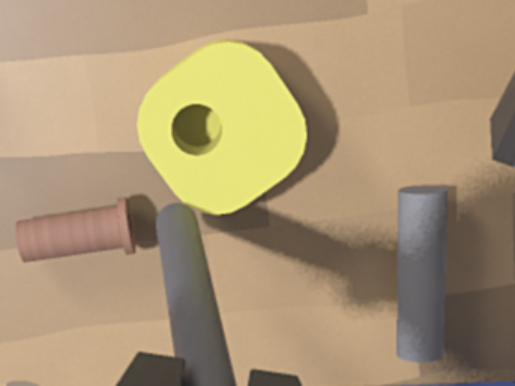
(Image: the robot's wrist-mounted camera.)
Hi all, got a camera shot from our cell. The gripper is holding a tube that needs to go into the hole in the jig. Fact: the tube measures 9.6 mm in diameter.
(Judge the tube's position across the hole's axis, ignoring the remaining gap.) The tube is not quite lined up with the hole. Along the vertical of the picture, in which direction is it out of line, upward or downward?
Downward
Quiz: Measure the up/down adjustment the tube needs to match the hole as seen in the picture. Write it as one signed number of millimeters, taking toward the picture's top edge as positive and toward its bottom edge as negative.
+20.7 mm
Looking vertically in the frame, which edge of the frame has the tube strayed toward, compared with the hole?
The bottom edge
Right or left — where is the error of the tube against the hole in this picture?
Left
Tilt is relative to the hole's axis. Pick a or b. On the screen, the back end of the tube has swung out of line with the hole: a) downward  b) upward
a
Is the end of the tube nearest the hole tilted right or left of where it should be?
left
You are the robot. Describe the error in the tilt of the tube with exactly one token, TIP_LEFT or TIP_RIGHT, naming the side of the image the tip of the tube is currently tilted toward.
TIP_LEFT
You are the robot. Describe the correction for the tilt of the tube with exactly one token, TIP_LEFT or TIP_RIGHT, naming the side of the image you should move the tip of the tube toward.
TIP_RIGHT
